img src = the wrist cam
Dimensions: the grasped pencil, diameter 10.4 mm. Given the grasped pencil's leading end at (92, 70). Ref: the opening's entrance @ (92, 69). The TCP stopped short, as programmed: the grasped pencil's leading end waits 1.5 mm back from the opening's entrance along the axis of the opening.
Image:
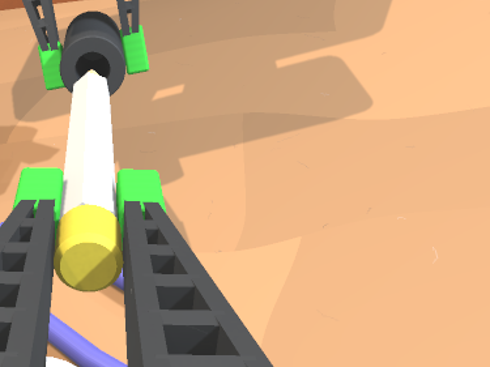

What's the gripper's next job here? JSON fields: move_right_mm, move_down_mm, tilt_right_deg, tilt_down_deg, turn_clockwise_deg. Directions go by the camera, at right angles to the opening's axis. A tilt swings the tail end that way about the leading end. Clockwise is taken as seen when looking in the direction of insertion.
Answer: {"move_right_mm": 0.2, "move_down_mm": 0.0, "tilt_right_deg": 0, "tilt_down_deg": 0, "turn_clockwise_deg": 0}

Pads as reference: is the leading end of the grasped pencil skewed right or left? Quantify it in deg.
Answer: 0°

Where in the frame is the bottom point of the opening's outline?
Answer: (92, 86)

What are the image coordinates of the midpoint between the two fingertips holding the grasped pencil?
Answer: (89, 189)

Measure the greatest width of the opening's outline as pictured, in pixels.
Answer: 35

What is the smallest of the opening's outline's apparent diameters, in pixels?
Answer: 35

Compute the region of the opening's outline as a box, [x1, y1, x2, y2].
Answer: [75, 51, 110, 86]

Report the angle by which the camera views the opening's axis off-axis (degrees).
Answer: 15

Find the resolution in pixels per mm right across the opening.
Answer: 3.3

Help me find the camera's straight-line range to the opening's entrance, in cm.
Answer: 19.8 cm

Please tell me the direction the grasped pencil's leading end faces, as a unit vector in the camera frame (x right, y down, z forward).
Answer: [0.00, -0.45, 0.89]

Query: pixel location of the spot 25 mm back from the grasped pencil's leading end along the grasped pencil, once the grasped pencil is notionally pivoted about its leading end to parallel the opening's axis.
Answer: (91, 94)

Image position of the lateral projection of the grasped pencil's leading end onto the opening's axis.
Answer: (92, 70)

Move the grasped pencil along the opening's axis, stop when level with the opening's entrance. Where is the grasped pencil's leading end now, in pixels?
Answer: (92, 69)
